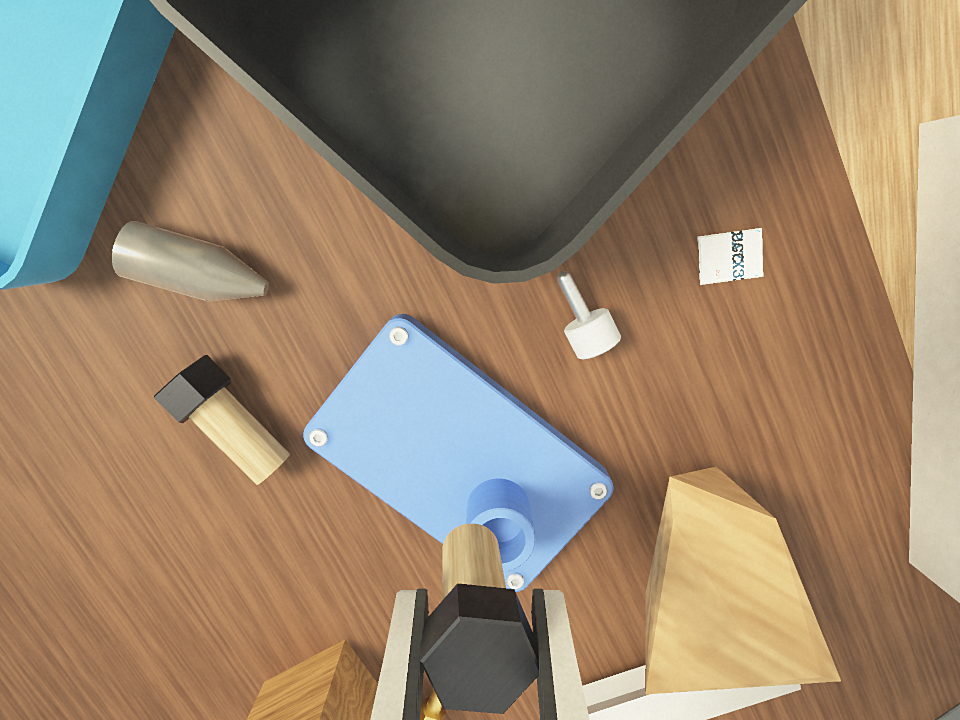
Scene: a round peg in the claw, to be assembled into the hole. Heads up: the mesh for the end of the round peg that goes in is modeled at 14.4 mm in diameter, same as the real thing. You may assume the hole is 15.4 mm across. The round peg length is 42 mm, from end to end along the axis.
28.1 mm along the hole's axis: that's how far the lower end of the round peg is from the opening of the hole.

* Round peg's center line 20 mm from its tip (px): (475, 596)
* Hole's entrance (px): (500, 540)
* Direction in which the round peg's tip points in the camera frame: [-0.06, -0.23, 0.97]
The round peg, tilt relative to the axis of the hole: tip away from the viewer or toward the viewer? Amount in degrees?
0 deg
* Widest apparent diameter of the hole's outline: 50 px
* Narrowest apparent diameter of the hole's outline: 45 px
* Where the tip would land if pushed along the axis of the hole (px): (472, 499)
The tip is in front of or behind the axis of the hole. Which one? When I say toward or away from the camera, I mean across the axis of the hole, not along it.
In front
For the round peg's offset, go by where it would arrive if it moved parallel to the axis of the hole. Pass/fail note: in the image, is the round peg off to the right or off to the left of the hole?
Off to the left
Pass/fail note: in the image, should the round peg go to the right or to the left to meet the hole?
To the right
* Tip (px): (470, 548)
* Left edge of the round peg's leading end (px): (442, 550)
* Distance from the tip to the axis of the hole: 16 mm
